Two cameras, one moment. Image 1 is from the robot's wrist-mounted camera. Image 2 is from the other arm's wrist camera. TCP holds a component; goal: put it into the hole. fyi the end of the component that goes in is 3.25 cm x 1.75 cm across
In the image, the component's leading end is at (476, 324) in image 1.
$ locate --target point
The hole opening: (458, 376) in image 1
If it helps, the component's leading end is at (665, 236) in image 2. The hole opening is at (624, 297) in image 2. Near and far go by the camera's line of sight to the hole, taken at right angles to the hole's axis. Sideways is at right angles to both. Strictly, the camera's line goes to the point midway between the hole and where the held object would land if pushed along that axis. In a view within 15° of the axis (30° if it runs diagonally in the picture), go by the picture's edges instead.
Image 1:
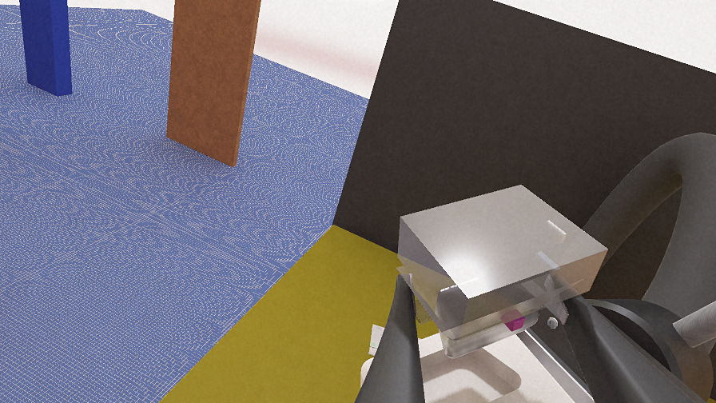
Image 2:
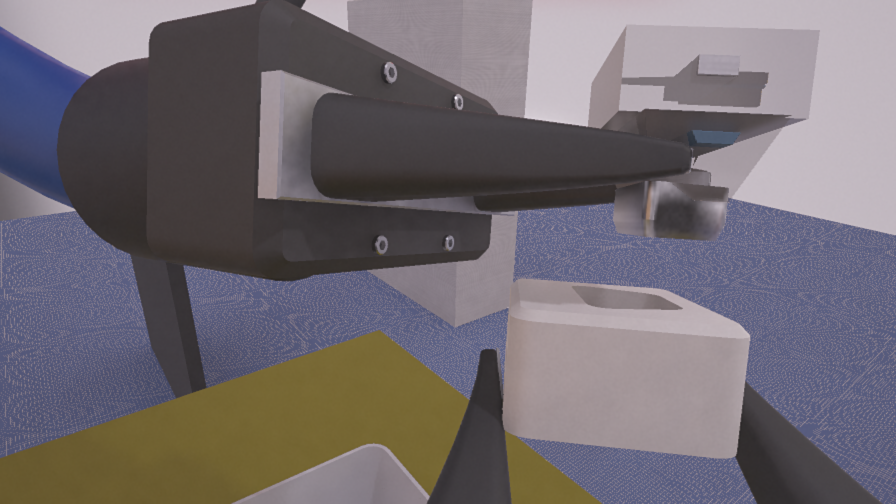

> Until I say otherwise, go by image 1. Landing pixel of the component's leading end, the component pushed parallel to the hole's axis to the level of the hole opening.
(468, 354)
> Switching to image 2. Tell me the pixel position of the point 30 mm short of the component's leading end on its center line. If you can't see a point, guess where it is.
(679, 95)
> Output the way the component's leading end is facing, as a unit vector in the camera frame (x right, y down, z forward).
[-0.07, 0.99, 0.09]
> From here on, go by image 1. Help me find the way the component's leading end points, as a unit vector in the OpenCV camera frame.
[0.00, 0.81, 0.59]
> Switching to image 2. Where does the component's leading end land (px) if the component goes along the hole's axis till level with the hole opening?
(658, 305)
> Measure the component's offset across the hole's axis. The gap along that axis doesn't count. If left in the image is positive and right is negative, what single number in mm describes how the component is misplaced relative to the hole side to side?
-7.5 mm
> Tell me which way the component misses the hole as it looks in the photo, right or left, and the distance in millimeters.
Right, 7.5 millimeters
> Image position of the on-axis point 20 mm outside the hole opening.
(632, 213)
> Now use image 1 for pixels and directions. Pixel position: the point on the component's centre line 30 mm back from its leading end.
(494, 252)
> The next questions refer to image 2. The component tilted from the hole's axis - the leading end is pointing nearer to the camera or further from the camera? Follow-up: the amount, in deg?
further, 0.1 degrees
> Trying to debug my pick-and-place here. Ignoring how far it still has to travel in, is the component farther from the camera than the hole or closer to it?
Closer
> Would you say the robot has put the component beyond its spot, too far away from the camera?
No
